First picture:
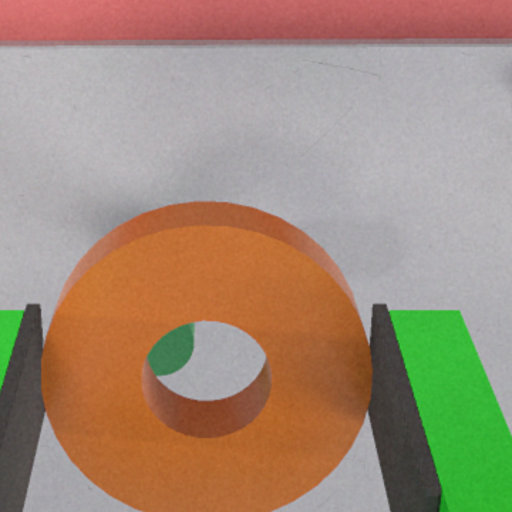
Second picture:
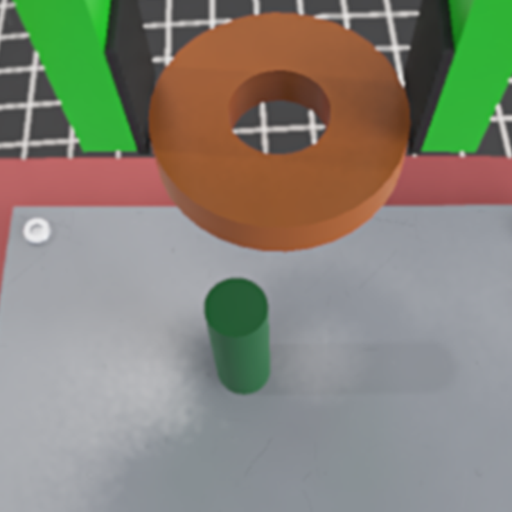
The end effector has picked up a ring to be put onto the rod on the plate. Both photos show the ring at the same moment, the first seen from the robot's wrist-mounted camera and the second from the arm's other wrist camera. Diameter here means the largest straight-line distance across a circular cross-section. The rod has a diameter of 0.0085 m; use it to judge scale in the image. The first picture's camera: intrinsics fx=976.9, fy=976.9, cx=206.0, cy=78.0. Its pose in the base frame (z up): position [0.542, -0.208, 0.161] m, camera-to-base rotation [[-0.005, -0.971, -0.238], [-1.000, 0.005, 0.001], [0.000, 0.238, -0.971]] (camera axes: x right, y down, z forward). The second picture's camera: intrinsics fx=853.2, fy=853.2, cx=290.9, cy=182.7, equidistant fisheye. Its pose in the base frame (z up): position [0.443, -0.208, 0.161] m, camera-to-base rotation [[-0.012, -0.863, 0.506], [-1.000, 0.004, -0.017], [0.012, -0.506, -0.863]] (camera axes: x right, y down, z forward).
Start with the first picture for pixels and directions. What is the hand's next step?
Move the ring 5.0 mm left and 11.9 mm away from the camera. Then slide it straight on.

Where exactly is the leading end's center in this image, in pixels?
(206, 346)

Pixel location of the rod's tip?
(157, 343)

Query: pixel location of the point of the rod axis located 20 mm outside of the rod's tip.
(147, 447)

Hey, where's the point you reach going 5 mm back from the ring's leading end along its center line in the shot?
(206, 375)

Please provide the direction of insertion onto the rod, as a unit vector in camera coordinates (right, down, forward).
[0.00, -0.24, 0.97]

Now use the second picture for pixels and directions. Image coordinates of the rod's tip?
(235, 306)

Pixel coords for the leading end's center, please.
(279, 140)

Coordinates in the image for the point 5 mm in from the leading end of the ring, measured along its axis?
(279, 115)

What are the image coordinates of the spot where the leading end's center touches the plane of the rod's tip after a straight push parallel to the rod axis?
(279, 227)

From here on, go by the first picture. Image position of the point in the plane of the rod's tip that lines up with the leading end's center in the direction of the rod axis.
(206, 250)
